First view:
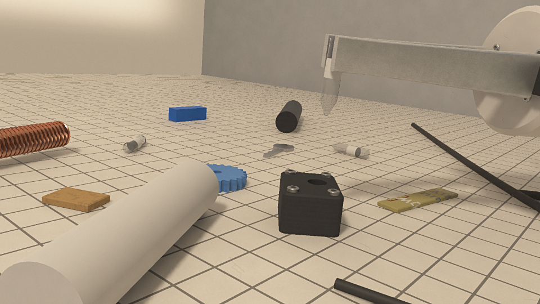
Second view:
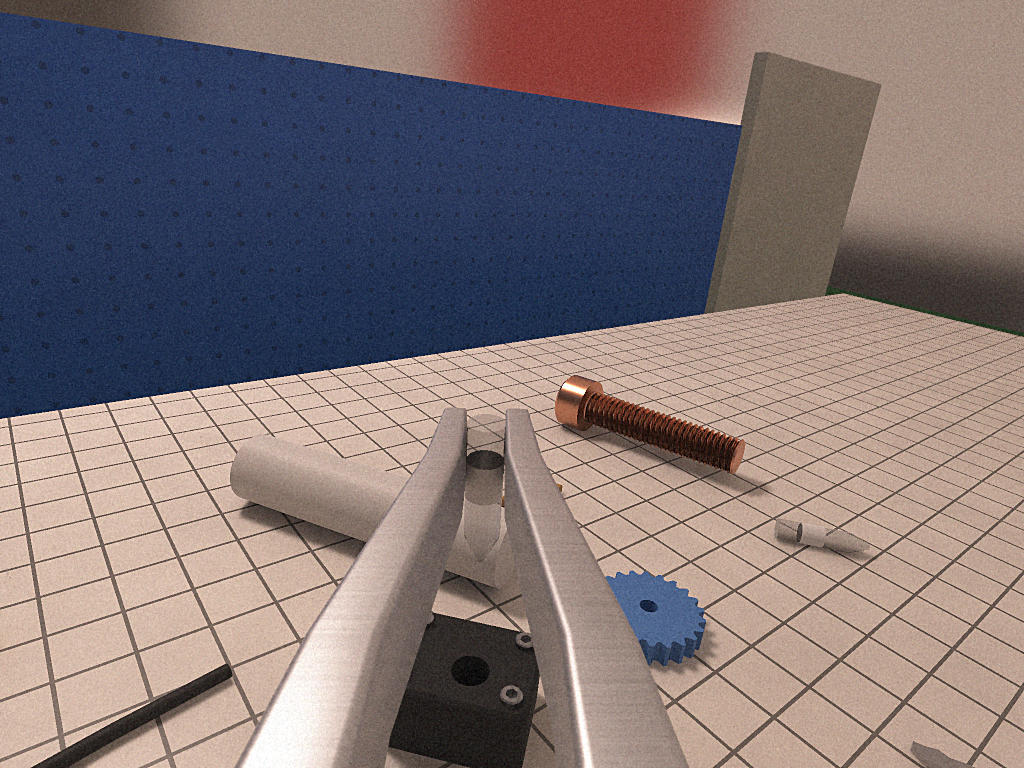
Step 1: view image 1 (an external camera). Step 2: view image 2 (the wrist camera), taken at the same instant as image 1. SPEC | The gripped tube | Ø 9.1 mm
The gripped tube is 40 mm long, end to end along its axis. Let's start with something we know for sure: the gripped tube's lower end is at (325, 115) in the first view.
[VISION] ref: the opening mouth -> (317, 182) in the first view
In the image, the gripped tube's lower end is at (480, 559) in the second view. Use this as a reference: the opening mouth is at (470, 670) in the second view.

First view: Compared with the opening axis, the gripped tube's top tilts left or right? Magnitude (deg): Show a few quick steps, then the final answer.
Tip at (325, 115)
20 mm back along its center line: (332, 77)
If it were straight, that would be at (330, 77)
The difference has a component of 2.3 px right
At about 1.91 px/mm, that's 2.3 / 1.91 = 1.2 mm
Its top leans asin(1.2 / 20) = 3° that way, so its tip points left
Final answer: Right, 3°
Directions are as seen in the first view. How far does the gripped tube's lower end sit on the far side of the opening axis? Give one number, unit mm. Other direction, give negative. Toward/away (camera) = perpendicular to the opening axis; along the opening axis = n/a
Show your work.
The first view: tip at (325, 115), opening at (317, 182)
The second view: tip at (480, 559), opening at (470, 670)
Let g be the gap along the axis, d the offset away from the first view's camera, and s the offset to the right in the first view
s ≈ 0.5 mm
In the first view it looks 36.3 mm out along the axis: 0.96 g + 0.29 d = 36.3
In the second view it looks 0.1 mm across the axis (right is positive): 0.95 d - 0.33 s = 0.1
Solving: g = 37.7 mm, d = 0.3 mm
Final answer: 0.3
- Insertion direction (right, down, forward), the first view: [-0.08, 0.97, 0.24]
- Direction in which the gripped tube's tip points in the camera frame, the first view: [-0.14, 0.96, 0.26]
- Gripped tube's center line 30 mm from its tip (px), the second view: (485, 459)
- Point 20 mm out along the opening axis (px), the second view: (475, 613)
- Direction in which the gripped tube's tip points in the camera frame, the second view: [-0.06, 0.91, 0.41]
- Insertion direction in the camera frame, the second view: [-0.09, 0.93, 0.36]
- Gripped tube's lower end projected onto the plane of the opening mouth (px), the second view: (470, 672)
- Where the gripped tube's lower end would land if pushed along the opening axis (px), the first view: (318, 182)
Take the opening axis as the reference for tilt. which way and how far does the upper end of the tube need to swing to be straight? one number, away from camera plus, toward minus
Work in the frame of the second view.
+3°
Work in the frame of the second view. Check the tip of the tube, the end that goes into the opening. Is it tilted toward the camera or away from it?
Away from it
